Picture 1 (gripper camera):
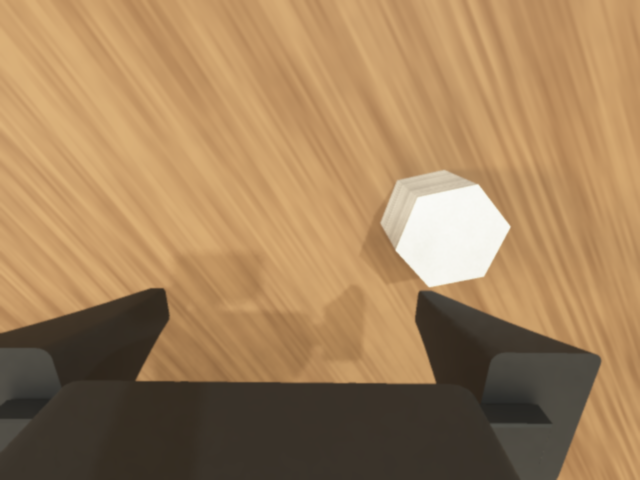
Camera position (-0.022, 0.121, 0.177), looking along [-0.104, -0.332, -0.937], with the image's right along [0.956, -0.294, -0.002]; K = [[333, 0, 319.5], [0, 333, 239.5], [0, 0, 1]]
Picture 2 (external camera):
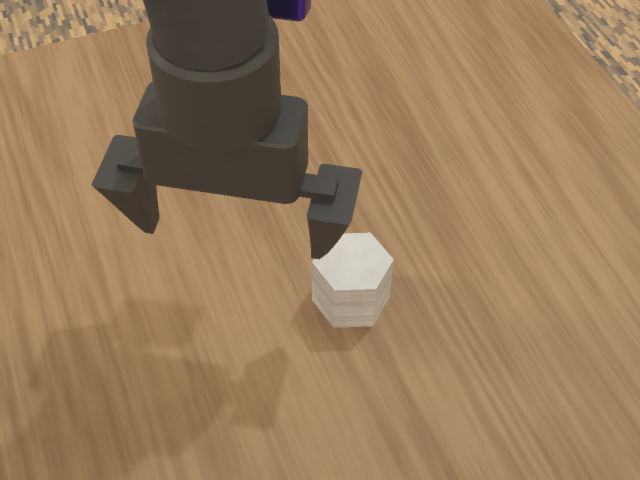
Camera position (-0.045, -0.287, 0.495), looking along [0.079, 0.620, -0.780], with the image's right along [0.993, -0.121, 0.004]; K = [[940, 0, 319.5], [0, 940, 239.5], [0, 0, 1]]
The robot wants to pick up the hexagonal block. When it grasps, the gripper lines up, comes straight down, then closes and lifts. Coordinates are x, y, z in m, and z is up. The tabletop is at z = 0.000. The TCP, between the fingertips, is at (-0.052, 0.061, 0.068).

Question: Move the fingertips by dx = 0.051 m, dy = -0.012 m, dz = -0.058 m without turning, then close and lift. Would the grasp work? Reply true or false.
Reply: true

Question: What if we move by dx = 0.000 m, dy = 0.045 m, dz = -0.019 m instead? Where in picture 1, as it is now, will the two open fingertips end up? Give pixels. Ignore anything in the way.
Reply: (136, 180) and (380, 182)

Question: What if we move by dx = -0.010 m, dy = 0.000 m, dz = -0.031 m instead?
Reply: (177, 274) and (378, 276)

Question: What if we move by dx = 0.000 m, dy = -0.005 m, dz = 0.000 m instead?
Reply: (173, 313) and (418, 315)

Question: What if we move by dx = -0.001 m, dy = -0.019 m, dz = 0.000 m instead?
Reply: (186, 343) and (422, 345)

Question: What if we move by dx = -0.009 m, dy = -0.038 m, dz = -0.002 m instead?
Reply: (191, 381) and (413, 383)

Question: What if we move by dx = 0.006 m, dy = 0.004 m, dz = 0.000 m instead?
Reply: (176, 290) and (428, 292)

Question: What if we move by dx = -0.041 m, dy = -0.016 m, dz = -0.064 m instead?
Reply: (162, 287) and (323, 288)

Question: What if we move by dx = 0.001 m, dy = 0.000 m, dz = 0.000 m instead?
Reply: (169, 303) and (418, 305)
